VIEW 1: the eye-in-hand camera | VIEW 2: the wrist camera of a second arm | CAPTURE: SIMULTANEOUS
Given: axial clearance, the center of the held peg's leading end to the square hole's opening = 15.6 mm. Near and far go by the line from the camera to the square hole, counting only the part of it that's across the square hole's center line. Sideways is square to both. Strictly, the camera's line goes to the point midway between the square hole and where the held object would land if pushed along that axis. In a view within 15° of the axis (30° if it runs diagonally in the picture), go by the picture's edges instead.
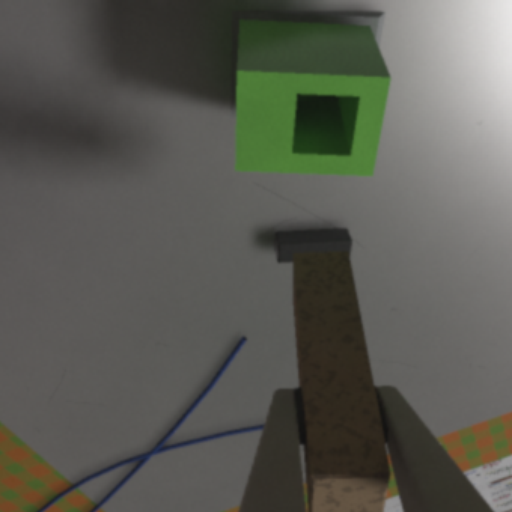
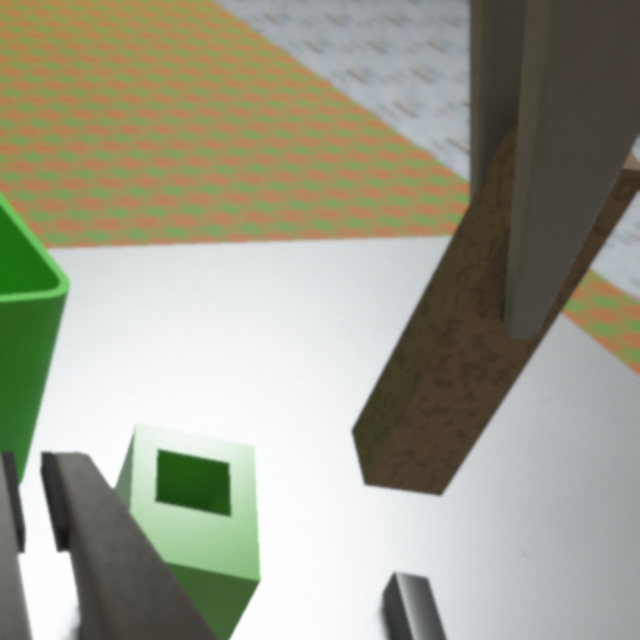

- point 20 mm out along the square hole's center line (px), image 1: (331, 159)
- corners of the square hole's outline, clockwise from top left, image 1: (296, 93), (360, 96), (350, 156), (291, 153)
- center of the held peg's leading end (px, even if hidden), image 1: (319, 273)
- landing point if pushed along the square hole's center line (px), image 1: (316, 244)
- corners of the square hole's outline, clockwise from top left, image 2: (156, 447), (230, 462), (231, 517), (154, 502)
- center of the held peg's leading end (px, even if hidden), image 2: (393, 465)
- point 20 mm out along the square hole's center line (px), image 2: (218, 421)

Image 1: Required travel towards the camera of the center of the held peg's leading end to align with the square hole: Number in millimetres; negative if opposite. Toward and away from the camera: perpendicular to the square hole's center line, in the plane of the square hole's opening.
+39

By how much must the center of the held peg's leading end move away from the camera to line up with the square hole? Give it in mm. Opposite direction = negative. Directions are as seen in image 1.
-39
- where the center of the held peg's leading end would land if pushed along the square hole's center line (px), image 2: (366, 510)
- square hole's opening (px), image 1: (324, 125)

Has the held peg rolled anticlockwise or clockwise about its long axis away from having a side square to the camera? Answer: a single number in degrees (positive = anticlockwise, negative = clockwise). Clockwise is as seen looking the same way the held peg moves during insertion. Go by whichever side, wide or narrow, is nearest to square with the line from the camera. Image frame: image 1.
-8
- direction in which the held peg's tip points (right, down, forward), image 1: [-0.01, -0.70, 0.72]
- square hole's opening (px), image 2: (193, 481)
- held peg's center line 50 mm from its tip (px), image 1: (334, 392)
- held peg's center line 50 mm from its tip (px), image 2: (497, 285)
